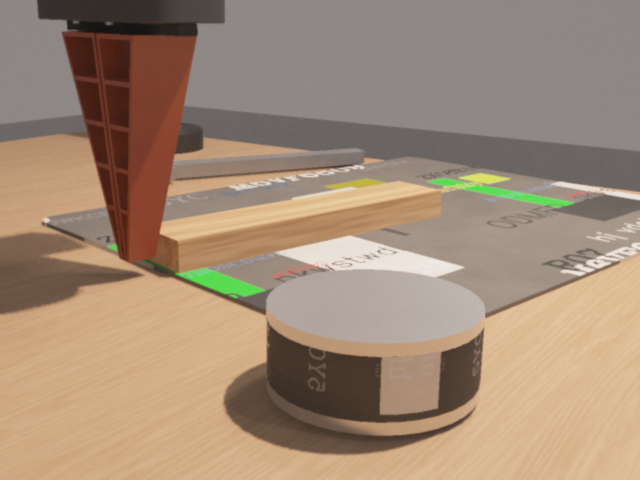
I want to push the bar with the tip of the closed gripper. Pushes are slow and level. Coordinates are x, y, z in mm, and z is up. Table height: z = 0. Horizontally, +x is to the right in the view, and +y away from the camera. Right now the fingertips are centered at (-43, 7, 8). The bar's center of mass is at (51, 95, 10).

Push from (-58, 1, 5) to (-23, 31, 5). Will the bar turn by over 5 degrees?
No.
